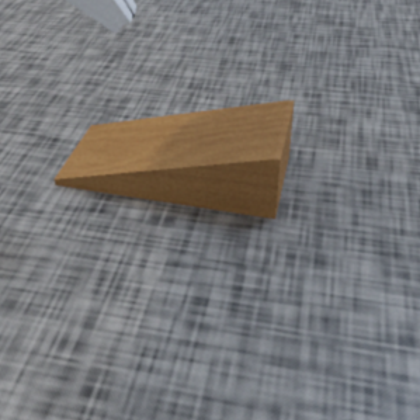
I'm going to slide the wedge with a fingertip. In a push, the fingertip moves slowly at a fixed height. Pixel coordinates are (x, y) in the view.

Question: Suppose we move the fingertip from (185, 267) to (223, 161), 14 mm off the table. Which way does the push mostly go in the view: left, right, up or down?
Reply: up

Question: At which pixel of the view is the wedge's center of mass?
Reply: (202, 156)

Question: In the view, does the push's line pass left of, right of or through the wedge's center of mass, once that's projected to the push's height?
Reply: Right of it

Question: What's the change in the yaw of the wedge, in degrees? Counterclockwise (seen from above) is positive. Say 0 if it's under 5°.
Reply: 8
